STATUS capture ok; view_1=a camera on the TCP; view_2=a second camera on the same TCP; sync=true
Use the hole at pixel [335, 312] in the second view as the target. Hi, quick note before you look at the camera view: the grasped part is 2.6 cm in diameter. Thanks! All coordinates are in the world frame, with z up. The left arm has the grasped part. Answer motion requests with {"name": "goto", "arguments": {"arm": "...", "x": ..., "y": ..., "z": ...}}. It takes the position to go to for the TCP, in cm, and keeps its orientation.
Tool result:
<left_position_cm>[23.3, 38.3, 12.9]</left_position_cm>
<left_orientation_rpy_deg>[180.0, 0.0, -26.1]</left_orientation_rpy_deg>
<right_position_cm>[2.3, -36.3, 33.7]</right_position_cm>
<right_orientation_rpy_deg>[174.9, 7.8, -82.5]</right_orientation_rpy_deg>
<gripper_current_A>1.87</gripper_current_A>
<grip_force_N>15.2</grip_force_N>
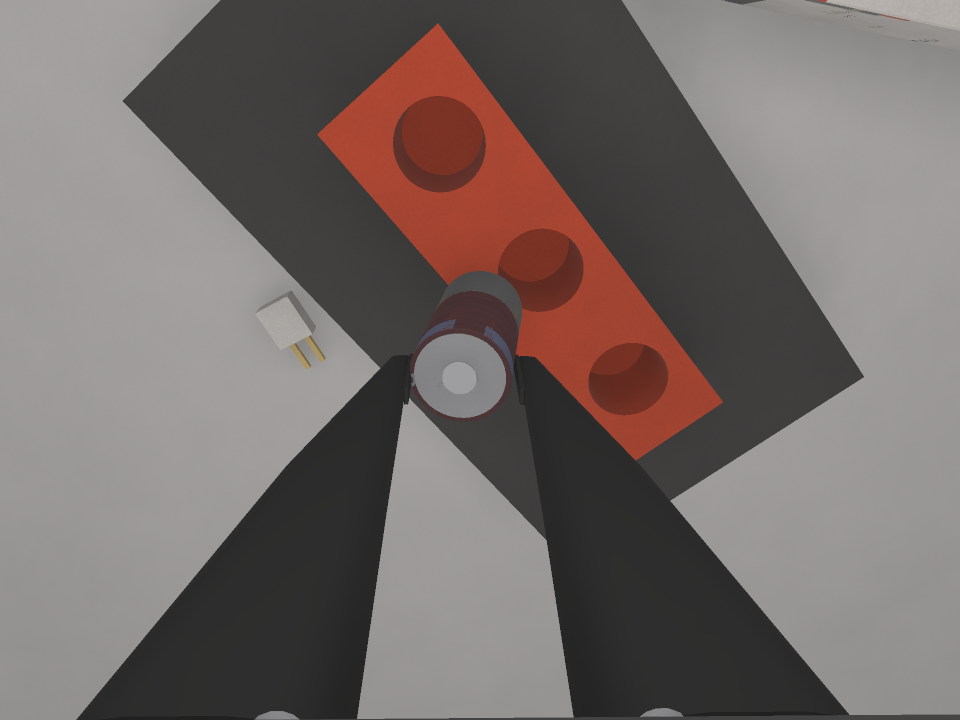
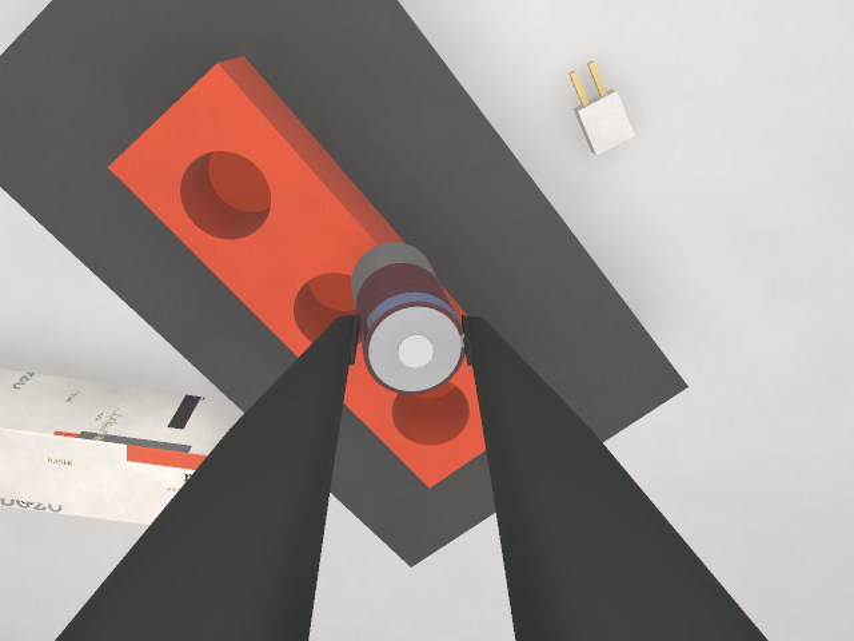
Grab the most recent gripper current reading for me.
1.87 A
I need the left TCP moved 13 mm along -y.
{"name": "goto", "arguments": {"arm": "left", "x": 23.3, "y": 37.0, "z": 12.9}}
